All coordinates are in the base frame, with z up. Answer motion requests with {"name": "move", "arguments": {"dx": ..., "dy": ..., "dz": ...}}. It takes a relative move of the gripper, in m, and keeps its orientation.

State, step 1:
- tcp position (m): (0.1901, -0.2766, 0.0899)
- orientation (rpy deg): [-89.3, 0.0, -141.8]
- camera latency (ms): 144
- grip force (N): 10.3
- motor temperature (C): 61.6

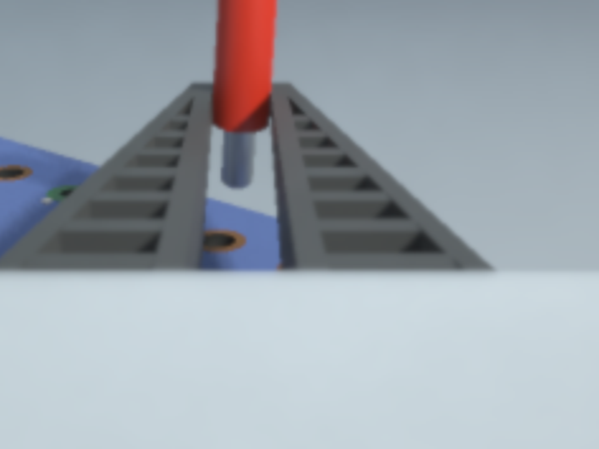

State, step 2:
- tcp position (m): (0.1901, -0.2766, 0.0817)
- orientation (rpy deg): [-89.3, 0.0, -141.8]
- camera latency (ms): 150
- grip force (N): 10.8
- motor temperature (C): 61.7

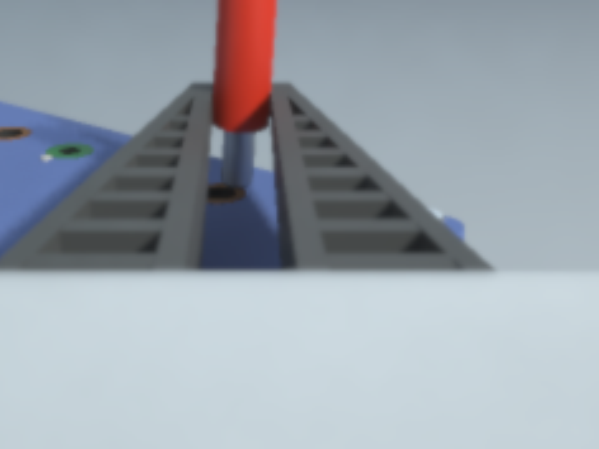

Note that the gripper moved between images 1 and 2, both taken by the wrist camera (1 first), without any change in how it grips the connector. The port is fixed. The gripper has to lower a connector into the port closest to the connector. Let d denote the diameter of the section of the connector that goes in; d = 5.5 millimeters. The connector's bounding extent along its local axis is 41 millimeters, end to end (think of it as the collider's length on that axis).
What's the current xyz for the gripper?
(0.1901, -0.2766, 0.0817)

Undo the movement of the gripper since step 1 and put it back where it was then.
{"name": "move", "arguments": {"dx": 0.0000, "dy": 0.0000, "dz": 0.0082}}
